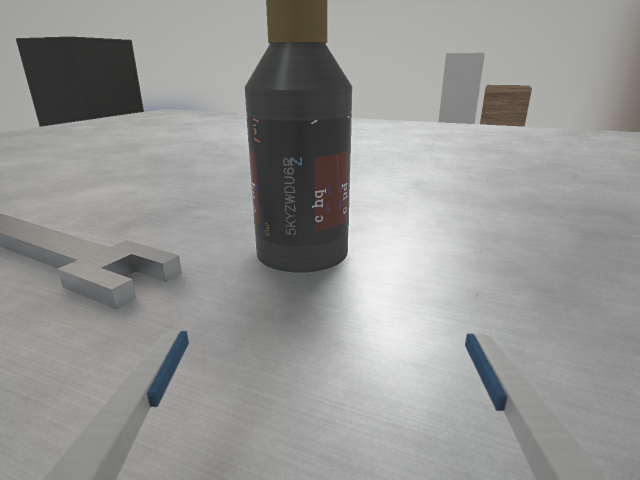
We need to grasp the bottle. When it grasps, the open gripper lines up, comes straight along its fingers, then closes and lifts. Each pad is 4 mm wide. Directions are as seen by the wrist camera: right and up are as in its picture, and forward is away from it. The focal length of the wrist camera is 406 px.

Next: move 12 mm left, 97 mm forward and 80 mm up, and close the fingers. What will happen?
It's held firmly, and lifts cleanly.

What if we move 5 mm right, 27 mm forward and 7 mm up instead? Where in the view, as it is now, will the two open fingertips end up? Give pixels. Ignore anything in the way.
[228, 297] and [450, 299]

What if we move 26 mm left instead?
[92, 336] and [368, 338]

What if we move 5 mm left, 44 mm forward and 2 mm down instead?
[213, 313] and [411, 315]

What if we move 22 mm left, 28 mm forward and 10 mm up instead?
[149, 289] and [369, 290]

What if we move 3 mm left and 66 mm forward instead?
[231, 300] and [404, 301]

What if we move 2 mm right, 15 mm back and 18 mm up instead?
[176, 275] and [495, 277]

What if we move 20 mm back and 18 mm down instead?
[159, 437] and [497, 441]

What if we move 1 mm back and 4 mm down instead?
[187, 352] and [466, 354]
